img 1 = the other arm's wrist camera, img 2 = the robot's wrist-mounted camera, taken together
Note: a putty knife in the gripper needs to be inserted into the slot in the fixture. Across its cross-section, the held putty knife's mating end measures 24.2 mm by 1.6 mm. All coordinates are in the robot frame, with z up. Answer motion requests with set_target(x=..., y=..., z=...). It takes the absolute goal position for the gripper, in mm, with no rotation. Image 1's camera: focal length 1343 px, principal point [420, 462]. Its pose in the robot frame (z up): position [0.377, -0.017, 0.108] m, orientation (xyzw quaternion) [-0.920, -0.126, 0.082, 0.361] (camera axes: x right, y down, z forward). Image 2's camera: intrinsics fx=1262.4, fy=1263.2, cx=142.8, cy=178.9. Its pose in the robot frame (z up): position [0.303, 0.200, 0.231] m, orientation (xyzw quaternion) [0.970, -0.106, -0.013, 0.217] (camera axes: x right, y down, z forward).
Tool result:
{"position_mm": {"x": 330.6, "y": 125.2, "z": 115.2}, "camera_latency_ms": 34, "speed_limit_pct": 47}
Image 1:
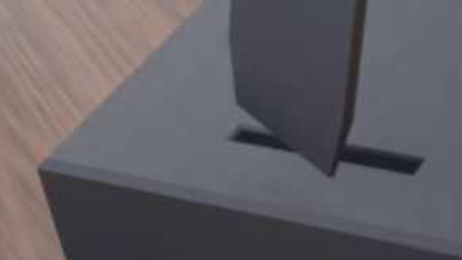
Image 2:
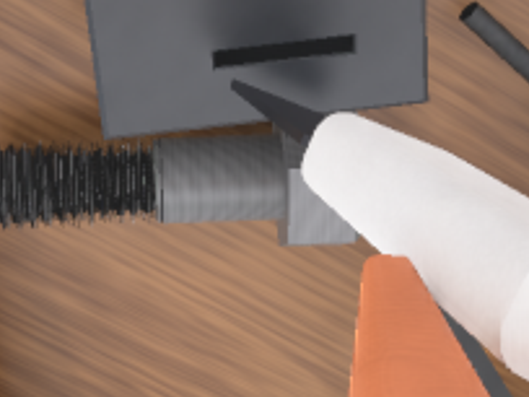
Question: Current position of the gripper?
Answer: {"x": 330.6, "y": 125.2, "z": 115.2}
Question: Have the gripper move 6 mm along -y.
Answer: set_target(x=330.6, y=119.2, z=115.2)
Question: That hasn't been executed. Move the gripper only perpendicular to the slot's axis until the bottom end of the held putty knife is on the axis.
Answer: set_target(x=332.7, y=132.2, z=115.2)
